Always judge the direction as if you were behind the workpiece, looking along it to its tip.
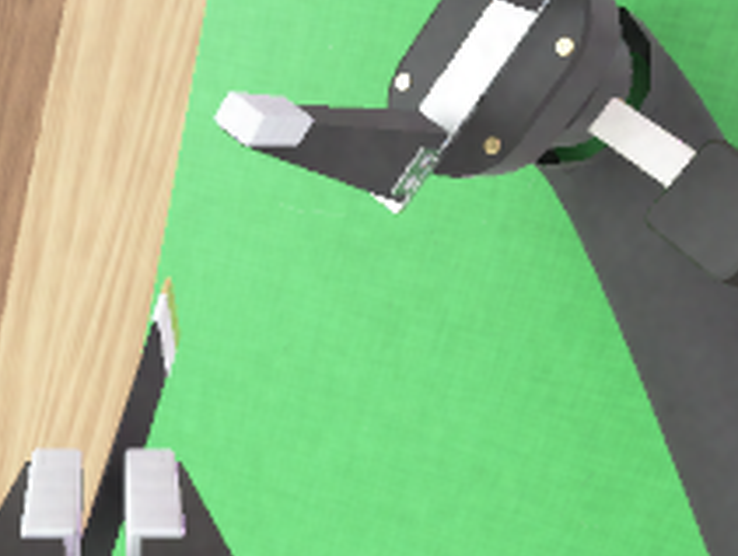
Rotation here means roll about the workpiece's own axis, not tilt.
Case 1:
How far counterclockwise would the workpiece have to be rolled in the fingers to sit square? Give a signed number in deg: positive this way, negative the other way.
-9
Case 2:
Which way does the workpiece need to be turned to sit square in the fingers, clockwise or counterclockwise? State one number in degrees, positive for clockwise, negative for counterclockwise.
9
